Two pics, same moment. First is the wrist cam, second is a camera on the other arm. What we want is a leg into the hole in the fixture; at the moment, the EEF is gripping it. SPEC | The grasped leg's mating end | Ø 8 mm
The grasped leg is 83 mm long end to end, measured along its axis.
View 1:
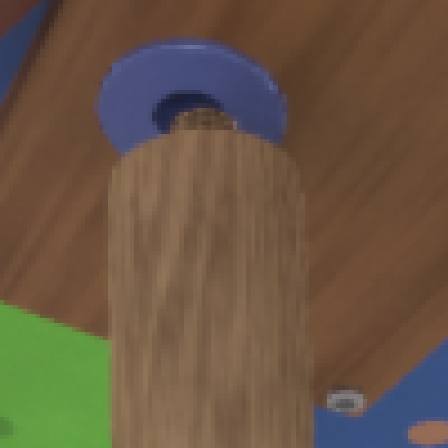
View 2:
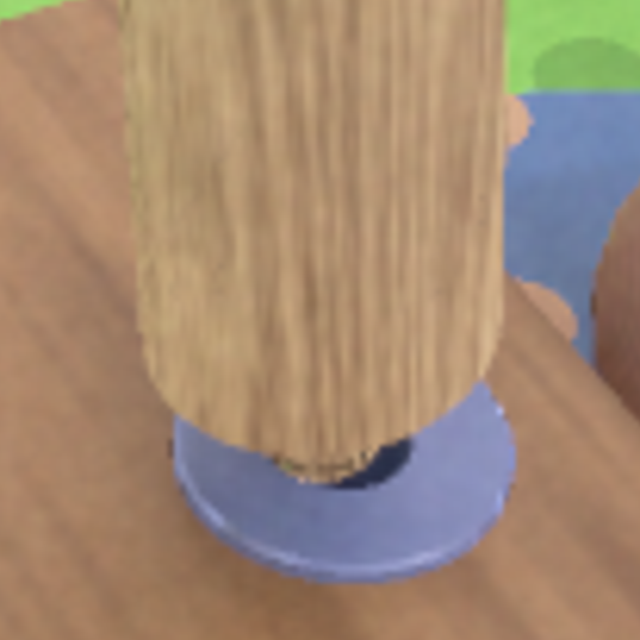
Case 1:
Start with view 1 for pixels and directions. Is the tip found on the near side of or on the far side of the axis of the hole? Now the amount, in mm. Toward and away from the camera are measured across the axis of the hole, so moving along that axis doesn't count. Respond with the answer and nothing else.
Far side, 1 mm
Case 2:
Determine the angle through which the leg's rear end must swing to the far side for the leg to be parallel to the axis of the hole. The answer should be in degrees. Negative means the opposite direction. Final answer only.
-4
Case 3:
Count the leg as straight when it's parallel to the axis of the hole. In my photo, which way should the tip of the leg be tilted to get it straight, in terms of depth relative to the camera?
Away from the camera
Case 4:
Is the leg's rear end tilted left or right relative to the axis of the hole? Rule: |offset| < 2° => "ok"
Right
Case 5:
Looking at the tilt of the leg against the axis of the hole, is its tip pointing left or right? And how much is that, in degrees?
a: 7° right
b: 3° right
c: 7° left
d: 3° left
c
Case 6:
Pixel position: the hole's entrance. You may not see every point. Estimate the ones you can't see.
(190, 119)
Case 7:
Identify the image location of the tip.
(203, 127)
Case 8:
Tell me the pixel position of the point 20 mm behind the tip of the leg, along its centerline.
(207, 262)
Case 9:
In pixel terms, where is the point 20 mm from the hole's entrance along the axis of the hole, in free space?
(171, 243)
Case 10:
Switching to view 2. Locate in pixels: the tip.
(323, 440)
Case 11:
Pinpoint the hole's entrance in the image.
(344, 438)
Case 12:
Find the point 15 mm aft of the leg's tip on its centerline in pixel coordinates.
(318, 254)
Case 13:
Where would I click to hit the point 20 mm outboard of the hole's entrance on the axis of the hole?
(386, 172)
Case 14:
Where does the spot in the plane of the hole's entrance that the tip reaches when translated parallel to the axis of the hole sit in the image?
(322, 447)
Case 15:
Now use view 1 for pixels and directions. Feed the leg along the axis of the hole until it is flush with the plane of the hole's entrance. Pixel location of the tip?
(203, 124)
